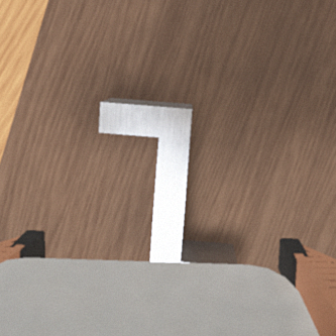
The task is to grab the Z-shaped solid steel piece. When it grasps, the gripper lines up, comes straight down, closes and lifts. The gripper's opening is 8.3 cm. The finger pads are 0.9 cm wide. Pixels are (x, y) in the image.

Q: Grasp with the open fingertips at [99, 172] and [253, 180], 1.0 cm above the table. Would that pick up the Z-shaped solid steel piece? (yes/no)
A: yes
